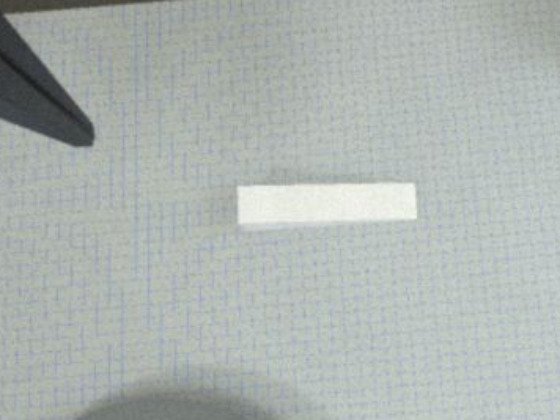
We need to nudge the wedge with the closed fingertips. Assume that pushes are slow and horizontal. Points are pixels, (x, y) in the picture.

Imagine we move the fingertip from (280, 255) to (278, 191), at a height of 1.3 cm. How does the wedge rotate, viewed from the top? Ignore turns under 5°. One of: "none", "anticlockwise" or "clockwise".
clockwise
